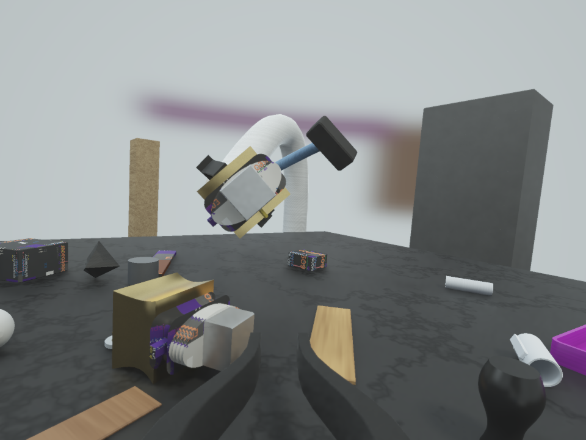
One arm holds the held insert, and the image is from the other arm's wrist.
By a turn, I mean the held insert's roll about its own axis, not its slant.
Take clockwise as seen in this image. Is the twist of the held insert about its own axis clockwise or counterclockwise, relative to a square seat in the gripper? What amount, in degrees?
6 degrees clockwise
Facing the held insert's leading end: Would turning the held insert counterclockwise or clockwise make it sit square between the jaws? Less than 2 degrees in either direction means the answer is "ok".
counterclockwise
